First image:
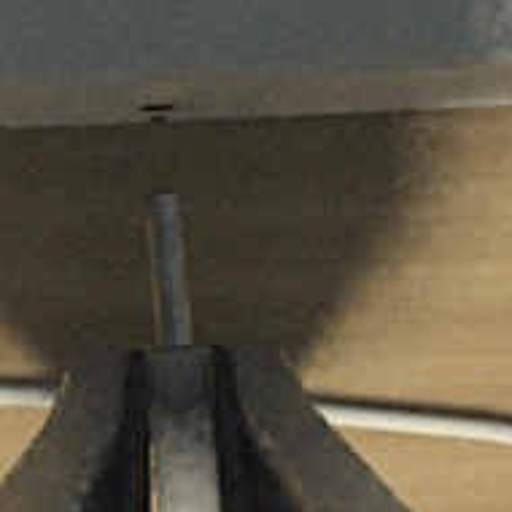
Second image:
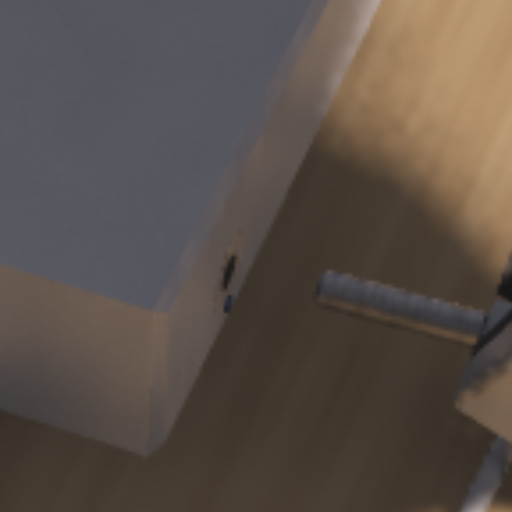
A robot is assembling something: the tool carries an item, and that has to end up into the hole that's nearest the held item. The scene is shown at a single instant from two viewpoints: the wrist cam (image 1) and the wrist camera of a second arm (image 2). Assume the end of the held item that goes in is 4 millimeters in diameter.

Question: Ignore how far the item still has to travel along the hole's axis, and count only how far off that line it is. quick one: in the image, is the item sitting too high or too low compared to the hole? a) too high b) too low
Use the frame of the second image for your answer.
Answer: a
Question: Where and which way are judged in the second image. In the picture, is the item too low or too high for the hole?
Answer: It's too high in the picture.
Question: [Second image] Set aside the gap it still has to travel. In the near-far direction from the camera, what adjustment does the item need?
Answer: Move it farther from the camera.
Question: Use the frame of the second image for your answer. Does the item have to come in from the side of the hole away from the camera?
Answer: No
